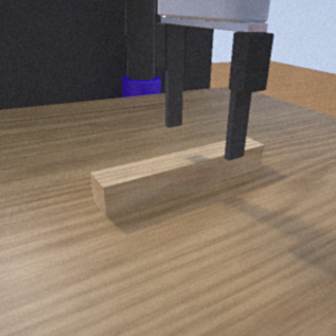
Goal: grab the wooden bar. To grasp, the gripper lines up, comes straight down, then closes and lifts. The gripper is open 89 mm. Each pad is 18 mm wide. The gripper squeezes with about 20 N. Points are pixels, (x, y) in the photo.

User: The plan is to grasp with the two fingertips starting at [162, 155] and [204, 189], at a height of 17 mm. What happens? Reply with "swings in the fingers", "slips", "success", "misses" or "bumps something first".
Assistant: success
